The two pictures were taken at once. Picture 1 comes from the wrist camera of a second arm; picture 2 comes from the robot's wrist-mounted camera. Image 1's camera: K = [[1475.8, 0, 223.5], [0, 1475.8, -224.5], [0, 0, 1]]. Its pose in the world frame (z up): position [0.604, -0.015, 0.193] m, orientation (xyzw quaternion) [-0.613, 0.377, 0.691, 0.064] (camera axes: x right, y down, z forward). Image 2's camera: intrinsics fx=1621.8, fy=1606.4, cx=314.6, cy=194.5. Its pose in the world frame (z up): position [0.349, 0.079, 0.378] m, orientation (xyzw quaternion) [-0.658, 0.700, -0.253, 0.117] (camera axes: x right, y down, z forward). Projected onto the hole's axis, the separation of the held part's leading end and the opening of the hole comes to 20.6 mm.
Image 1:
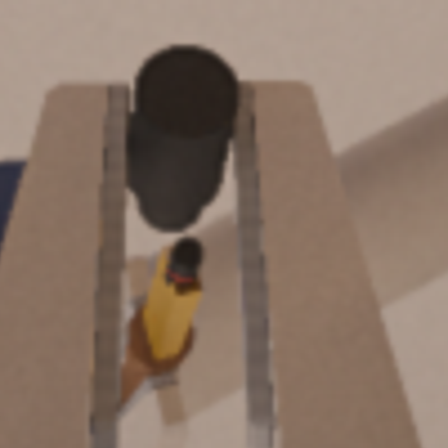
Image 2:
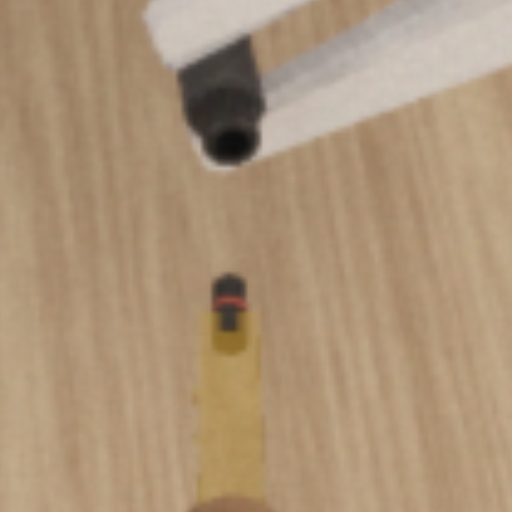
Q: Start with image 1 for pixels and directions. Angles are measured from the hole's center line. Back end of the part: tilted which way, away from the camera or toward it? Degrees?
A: Away from the camera, 6°
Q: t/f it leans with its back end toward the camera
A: false
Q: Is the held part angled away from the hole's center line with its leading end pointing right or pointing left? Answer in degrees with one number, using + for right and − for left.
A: 3
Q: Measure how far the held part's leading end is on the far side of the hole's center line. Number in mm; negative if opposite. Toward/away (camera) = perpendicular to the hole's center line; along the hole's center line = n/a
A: 4.5
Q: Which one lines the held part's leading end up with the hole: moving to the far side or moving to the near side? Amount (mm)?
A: near side, 4.5 mm
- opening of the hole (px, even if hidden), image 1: (169, 203)
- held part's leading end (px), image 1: (188, 252)
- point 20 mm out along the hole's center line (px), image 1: (158, 281)
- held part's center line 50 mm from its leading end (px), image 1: (150, 363)
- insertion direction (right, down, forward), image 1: [0.10, -0.67, -0.73]
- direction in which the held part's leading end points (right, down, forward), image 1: [0.13, -0.59, -0.80]
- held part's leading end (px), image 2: (229, 286)
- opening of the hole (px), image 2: (231, 144)
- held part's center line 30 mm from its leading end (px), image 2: (230, 489)
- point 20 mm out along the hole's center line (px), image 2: (253, 250)
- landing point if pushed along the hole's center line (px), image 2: (209, 175)
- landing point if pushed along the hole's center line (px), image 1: (202, 170)
